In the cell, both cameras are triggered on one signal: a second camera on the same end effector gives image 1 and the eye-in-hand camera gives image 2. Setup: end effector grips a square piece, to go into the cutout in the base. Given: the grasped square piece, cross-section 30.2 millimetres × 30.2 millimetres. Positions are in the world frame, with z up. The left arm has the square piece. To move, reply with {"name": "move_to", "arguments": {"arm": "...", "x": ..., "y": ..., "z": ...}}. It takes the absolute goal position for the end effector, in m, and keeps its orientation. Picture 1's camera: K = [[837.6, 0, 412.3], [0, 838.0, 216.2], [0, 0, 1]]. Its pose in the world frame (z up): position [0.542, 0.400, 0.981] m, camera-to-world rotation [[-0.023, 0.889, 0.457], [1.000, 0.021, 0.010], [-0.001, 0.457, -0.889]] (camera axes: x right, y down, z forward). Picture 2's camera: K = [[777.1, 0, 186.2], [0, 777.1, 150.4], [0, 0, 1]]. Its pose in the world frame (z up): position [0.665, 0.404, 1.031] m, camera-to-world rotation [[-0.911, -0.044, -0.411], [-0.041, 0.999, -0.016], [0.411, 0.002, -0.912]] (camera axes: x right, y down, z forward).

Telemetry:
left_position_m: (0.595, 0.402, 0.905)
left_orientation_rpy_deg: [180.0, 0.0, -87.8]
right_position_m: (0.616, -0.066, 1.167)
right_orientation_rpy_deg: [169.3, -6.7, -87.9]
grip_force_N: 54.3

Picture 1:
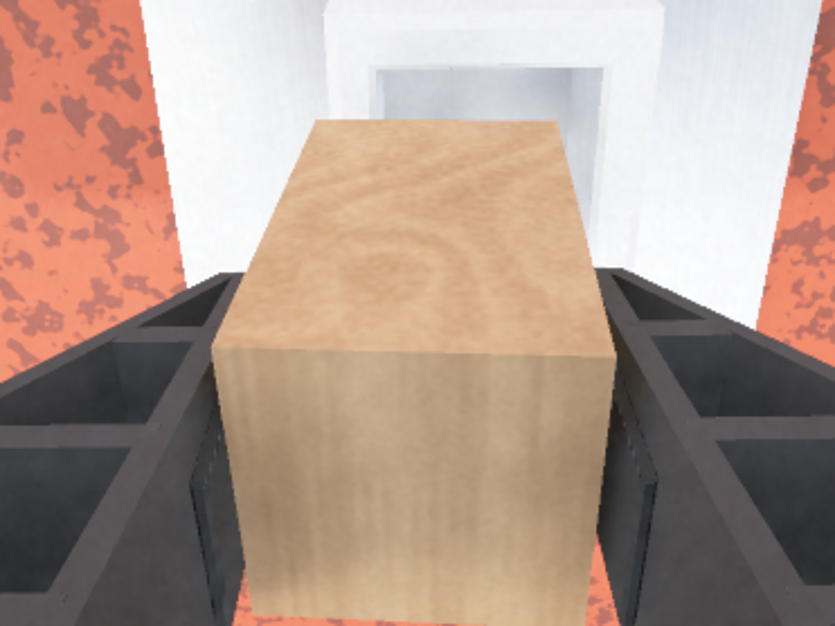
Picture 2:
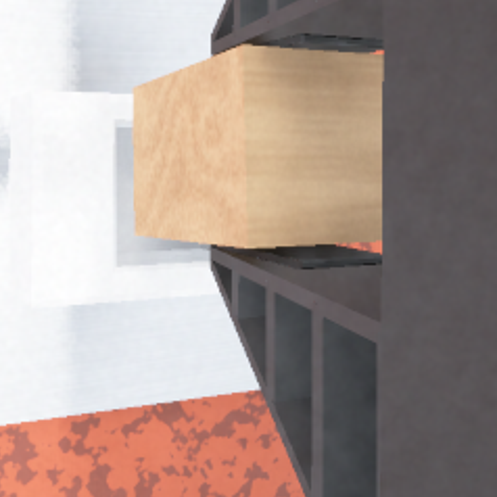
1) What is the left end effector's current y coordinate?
0.402 m
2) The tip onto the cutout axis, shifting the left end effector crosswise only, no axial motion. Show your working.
Now at (0.595, 0.402, 0.905)
Move by (-0.002, 0.008, 0.000)
x: 0.595 - 0.002 = 0.593
y: 0.402 + 0.008 = 0.410
z: 0.905 + 0.000 = 0.905
So: {"name": "move_to", "arguments": {"arm": "left", "x": 0.593, "y": 0.410, "z": 0.905}}
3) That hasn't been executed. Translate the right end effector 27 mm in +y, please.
{"name": "move_to", "arguments": {"arm": "right", "x": 0.616, "y": -0.039, "z": 1.167}}
